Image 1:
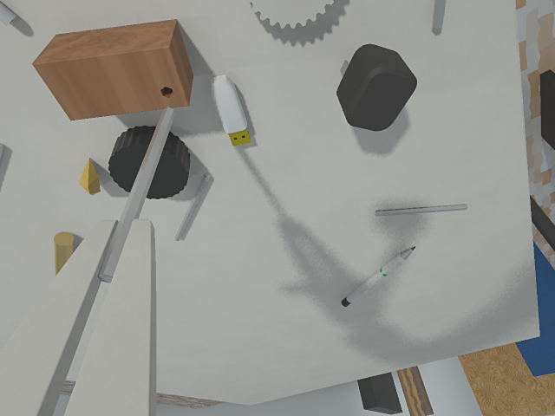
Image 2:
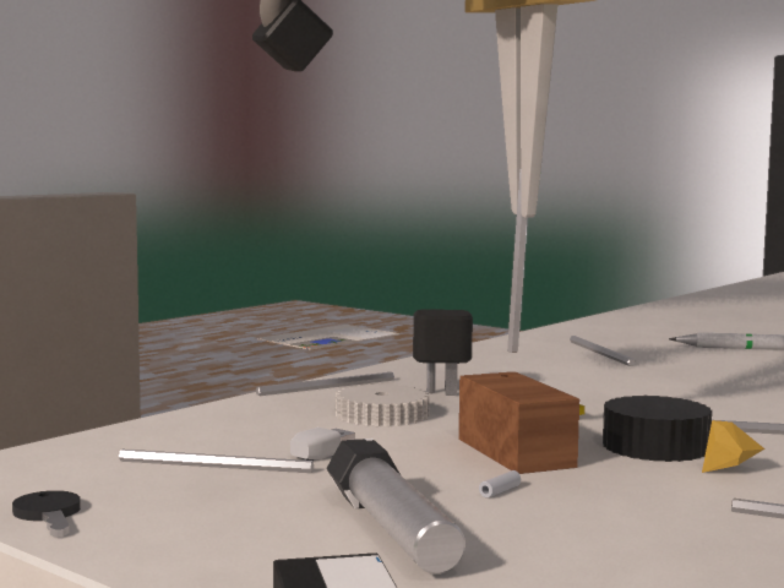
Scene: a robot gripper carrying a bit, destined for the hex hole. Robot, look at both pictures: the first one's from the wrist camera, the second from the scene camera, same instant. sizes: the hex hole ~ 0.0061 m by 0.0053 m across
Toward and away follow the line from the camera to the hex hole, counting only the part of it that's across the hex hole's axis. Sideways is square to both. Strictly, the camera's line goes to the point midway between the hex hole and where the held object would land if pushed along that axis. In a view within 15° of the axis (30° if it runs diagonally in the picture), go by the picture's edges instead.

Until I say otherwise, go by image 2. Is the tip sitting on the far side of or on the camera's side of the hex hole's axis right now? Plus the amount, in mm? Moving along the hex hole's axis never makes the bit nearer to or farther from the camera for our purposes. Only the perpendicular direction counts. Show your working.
Image 2: tip at (512, 351), hex hole at (507, 375)
Image 1: tip at (169, 111), hex hole at (167, 92)
Let g be the gap along the axis, d the offset away from image 2's camera, and s the offset to the right in image 2
s ≈ 2.3 mm
In image 2 it looks 11.3 mm out along the axis: 0.98 g + 0.2 d = 11.3
In image 1 it looks 2.6 mm across the axis (right is positive): 1.0 d + 0.05 s = 2.6
Solving: g = 11.0 mm, d = 2.5 mm
So: far side, 2.5 mm
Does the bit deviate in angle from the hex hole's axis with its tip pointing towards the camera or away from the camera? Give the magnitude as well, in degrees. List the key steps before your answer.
If it were straight, the bit would be seen about 79° from end-on
It's seen about 74° from end-on
Its tail end leans 79 - 74 = 5° towards the camera, so its tip points away from the camera
So: away, 5 deg
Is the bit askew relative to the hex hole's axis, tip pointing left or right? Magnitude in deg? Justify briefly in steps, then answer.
Tip at (512, 351)
50 mm back along its center line: (520, 245)
If it were straight, that would be at (515, 243)
The difference has a component of 4.8 px right
At about 2.21 px/mm, that's 4.8 / 2.21 = 2.2 mm
Its tail end leans asin(2.2 / 50) = 3° that way, so its tip points left
So: left, 3 deg
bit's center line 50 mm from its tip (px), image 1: (139, 191)
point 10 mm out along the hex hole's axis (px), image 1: (164, 104)
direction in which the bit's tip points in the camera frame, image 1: [0.00, -0.77, 0.64]
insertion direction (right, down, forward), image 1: [-0.09, -0.76, 0.64]
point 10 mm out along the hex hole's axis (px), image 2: (507, 354)
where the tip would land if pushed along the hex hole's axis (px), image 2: (512, 374)
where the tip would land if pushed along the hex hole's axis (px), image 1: (172, 98)
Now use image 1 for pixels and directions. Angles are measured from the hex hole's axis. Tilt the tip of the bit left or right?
Left
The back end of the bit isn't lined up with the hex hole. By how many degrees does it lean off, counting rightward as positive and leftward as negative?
-5°
